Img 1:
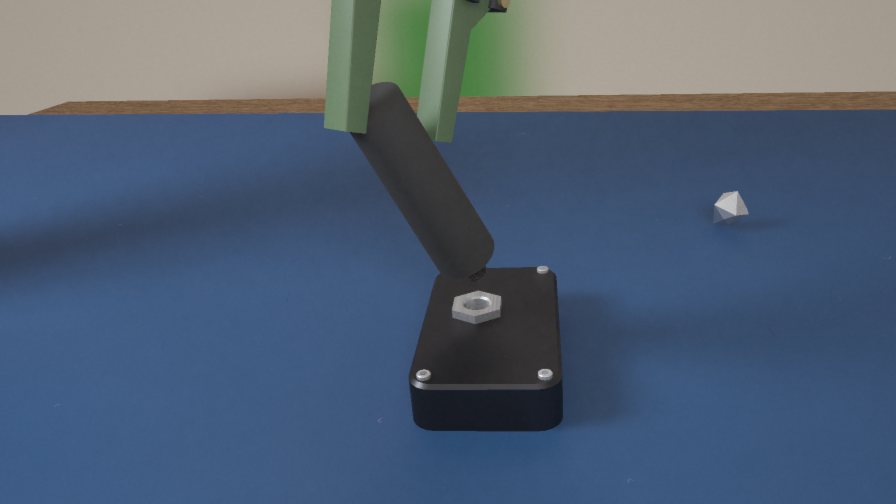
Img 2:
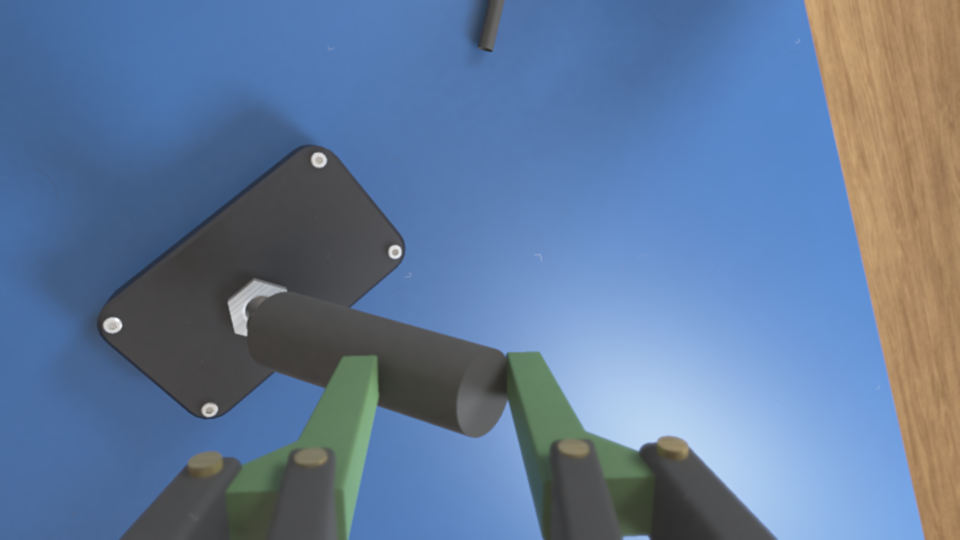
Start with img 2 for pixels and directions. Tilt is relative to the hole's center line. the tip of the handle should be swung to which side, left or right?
right
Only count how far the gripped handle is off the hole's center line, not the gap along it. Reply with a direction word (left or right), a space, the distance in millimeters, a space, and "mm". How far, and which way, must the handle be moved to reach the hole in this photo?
right 1.5 mm
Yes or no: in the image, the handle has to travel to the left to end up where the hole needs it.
No
